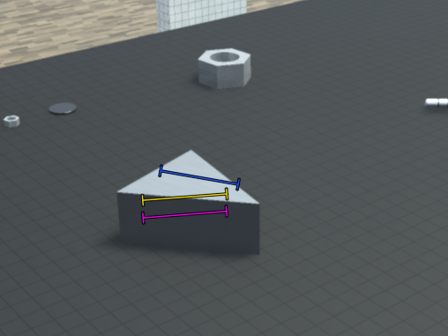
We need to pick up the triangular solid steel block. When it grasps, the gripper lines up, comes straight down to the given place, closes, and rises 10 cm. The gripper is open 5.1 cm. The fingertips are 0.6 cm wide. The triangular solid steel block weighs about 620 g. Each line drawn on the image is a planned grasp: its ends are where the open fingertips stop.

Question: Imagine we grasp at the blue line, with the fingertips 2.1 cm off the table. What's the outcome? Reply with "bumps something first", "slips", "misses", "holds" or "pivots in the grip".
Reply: slips
